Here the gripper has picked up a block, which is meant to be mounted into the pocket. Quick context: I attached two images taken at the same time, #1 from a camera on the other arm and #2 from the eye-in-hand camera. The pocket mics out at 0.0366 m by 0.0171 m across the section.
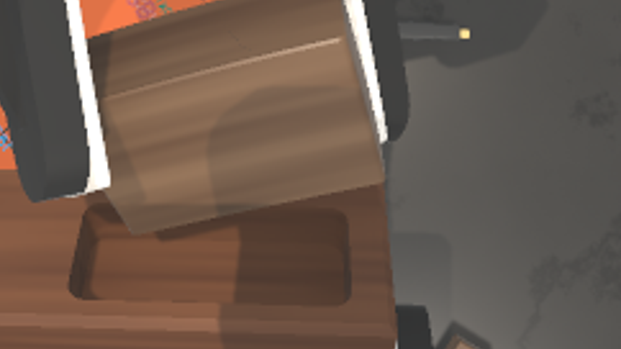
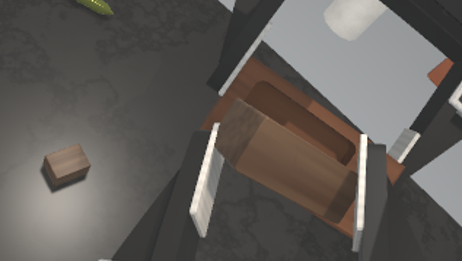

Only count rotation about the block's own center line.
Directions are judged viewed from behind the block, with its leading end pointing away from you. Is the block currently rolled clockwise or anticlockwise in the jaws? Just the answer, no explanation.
Clockwise
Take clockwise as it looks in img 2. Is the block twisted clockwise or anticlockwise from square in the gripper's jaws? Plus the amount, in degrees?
Clockwise, 33°
